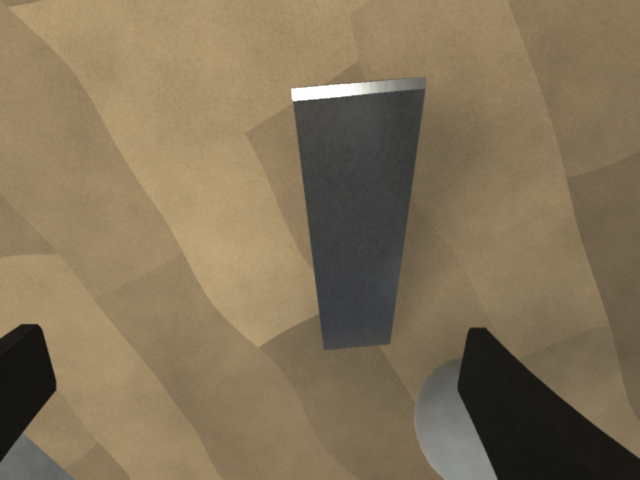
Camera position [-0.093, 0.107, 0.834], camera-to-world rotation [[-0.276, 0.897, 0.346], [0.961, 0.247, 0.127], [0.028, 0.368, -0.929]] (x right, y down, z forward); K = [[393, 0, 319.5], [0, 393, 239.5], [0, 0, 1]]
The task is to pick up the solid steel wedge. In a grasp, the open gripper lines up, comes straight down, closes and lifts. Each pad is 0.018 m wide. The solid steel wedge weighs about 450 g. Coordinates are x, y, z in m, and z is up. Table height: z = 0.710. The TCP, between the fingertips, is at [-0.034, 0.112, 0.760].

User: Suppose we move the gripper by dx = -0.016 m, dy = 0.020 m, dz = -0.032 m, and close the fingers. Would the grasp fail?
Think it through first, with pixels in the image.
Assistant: Open fingertips: [189, 255] and [506, 259]
Their height above the table: 0.018 m
Way in: clear.
The fingers overlap it by 0.011 m from their tips.
Width at the pads: 0.026 m
Once gripped, the pads press on it head-on.
Weight: about 450 g
Center of mass: [351, 204], 0.015 m horizontally from the middle of where it's gripped
The pads can hold that.
Answer: No.
